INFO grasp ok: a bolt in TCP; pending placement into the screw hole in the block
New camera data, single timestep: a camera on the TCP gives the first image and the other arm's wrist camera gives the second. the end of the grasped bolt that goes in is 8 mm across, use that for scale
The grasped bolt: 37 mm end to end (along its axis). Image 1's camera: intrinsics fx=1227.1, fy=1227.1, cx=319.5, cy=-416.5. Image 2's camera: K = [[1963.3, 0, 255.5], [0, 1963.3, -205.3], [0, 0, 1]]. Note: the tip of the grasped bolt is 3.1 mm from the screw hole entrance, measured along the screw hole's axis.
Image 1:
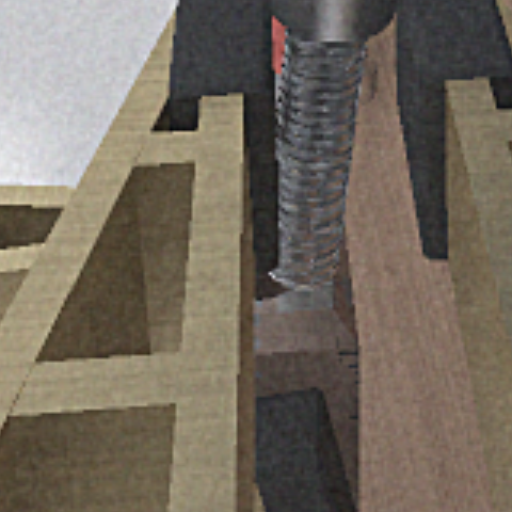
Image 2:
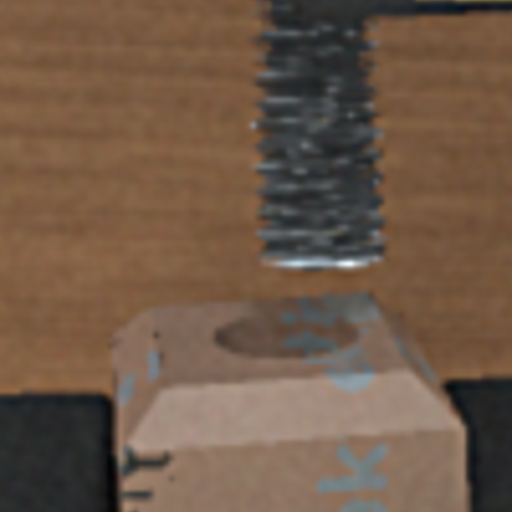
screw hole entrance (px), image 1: (261, 267)
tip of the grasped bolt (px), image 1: (300, 260)
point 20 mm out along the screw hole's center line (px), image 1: (256, 100)
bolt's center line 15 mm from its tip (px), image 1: (314, 135)
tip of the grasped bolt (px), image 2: (322, 259)
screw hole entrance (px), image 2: (286, 334)
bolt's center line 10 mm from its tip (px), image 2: (316, 88)
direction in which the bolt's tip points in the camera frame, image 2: [0.03, 1.00, -0.07]
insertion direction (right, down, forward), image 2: [0.04, 1.00, 0.04]
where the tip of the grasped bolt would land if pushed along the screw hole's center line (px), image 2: (324, 310)
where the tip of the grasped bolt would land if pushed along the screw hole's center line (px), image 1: (300, 285)
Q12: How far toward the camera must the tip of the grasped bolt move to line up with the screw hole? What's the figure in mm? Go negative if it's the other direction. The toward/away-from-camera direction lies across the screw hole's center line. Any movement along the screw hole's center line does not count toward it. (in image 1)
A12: -2.6
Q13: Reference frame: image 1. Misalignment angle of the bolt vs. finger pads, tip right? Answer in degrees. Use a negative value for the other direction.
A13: -8
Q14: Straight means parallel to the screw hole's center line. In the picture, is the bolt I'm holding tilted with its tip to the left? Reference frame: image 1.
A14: Yes
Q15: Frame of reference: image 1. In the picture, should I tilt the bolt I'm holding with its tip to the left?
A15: No
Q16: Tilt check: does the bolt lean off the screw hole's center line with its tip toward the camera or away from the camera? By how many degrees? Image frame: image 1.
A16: 1° away
